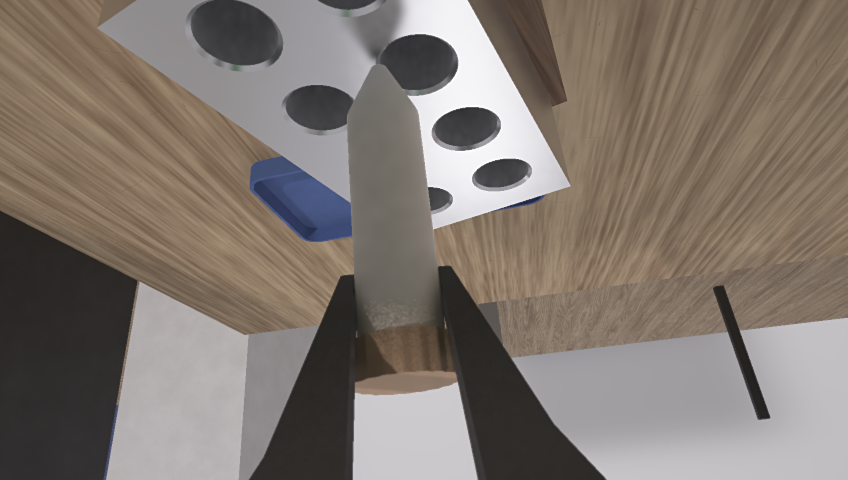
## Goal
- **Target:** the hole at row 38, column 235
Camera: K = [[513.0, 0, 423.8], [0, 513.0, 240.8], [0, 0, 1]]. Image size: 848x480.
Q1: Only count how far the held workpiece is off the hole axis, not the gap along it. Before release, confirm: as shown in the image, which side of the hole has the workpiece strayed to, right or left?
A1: Right
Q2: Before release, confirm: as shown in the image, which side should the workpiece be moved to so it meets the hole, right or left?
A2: Left
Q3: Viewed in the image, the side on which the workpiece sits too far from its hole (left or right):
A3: Right
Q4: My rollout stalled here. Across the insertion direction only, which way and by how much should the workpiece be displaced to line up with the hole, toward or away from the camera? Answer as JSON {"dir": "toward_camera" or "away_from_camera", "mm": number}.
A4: {"dir": "toward_camera", "mm": 4}
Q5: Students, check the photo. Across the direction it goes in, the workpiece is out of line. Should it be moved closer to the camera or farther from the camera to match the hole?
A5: Closer
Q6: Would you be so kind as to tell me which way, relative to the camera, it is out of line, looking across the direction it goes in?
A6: Away from the camera
